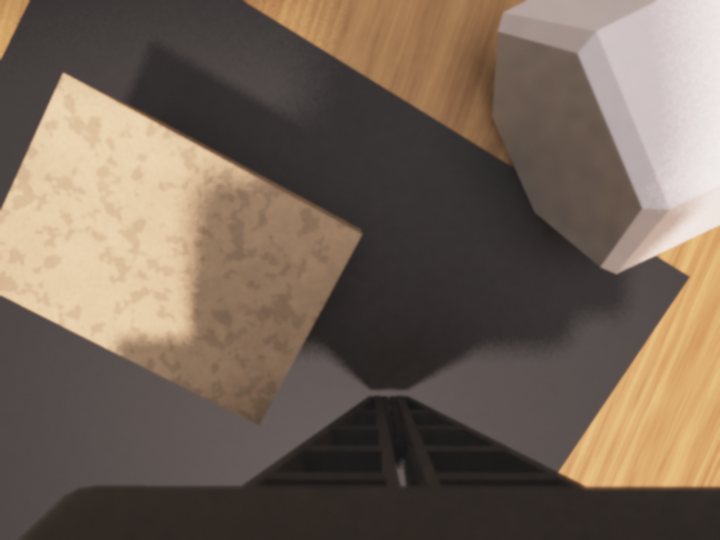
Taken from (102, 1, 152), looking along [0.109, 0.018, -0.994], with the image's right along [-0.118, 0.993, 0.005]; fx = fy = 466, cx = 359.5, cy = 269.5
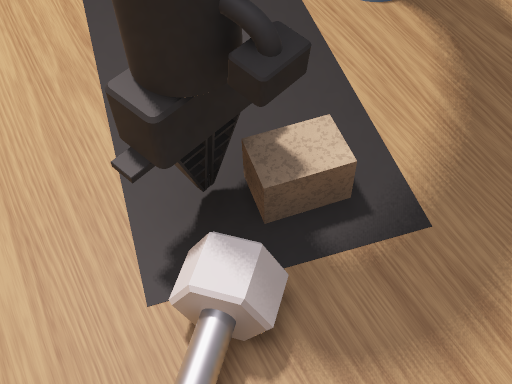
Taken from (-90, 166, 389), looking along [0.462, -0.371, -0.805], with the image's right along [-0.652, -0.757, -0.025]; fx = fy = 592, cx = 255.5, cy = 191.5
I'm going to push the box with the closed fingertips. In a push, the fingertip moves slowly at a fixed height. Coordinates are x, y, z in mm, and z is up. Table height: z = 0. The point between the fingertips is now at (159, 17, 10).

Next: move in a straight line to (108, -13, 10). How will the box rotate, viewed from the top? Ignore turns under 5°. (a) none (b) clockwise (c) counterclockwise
c
